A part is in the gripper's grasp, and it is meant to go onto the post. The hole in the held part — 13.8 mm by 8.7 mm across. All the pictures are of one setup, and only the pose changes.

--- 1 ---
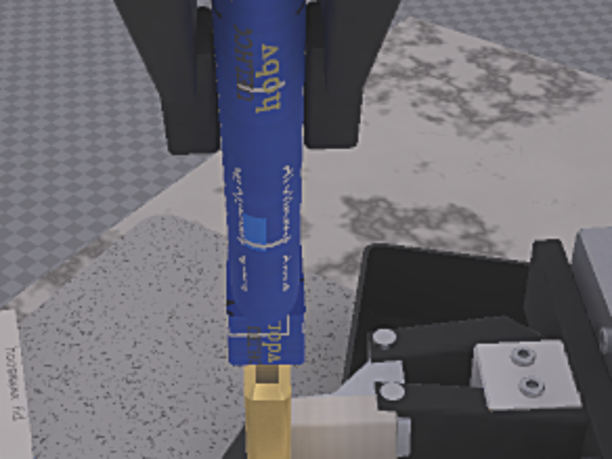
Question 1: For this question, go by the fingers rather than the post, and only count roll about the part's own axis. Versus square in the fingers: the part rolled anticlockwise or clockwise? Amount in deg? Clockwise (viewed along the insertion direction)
0°

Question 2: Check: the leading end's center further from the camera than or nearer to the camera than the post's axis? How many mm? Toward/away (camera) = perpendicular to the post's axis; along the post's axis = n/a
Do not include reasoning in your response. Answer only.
0.0 mm

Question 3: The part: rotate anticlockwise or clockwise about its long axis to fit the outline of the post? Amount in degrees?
0°

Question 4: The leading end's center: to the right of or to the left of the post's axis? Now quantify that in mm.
0.0 mm

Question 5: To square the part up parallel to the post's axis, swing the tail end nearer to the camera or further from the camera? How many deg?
0°
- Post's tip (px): [266, 364]
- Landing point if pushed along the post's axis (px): [266, 364]
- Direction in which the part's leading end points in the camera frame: [0.09, 0.73, 0.68]

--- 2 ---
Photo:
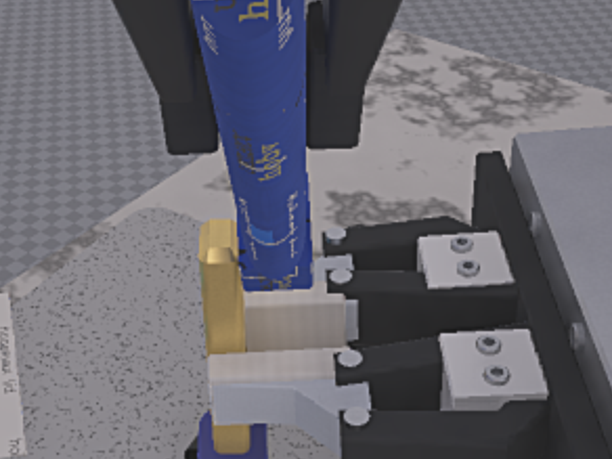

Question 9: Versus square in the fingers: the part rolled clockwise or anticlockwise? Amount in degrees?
Anticlockwise, 1°

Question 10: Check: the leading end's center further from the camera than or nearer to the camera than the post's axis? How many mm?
Nearer, 10.6 mm

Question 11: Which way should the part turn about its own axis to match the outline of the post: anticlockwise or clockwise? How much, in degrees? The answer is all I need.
0°

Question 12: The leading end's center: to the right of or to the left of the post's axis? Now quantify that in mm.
Right, 10.2 mm

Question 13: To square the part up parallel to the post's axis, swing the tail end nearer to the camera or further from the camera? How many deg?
Further, 30°
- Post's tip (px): [219, 233]
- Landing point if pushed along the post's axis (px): [276, 265]
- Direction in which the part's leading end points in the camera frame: [0.15, 0.34, 0.93]
